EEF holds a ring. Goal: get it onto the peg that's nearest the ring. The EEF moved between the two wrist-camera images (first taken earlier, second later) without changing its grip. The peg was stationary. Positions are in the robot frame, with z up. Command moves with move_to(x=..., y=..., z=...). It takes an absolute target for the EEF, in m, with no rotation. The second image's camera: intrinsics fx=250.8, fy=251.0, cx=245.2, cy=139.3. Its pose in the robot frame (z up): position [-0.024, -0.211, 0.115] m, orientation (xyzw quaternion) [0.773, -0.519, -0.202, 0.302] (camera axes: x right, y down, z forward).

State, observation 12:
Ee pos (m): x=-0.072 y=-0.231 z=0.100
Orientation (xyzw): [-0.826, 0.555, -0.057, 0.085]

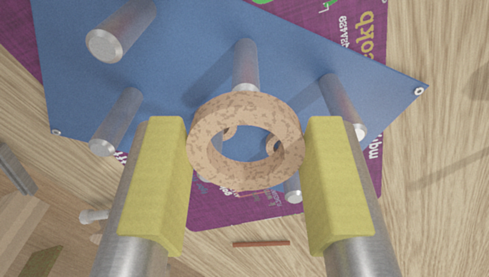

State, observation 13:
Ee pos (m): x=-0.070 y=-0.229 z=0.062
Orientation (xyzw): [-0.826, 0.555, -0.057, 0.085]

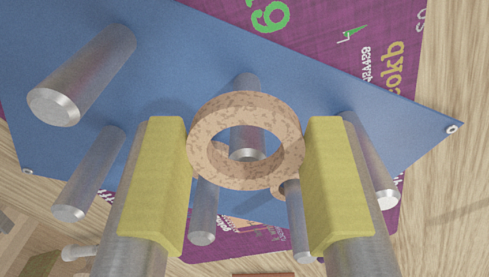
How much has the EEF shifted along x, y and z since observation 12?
x=0.002 y=0.002 z=-0.038
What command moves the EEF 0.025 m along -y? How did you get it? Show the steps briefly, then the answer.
Now at x=-0.070 y=-0.229 z=0.062
Move by x=0.000 y=-0.025 z=0.000
x: -0.070 + 0.000 = -0.070
y: -0.229 - 0.025 = -0.254
z: 0.062 + 0.000 = 0.062
Answer: move_to(x=-0.070, y=-0.254, z=0.062)
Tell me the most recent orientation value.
[-0.826, 0.555, -0.057, 0.085]
